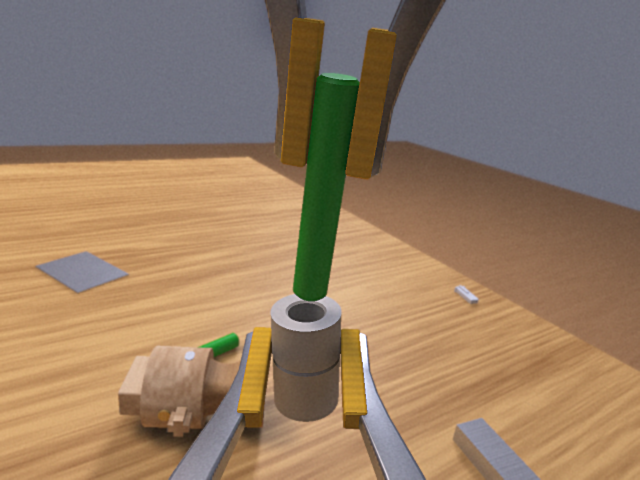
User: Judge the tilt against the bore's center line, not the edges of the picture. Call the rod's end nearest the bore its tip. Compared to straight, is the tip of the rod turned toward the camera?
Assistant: No

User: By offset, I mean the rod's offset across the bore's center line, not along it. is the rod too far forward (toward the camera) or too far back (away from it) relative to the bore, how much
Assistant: too far forward, 3.3 mm

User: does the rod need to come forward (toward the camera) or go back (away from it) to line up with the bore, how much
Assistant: back, 3.3 mm

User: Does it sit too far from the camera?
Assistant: No.

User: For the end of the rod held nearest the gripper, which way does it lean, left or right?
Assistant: right

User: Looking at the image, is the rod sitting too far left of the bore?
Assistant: No

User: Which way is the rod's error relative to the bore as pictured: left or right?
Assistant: Right

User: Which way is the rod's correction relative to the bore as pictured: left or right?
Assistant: Left
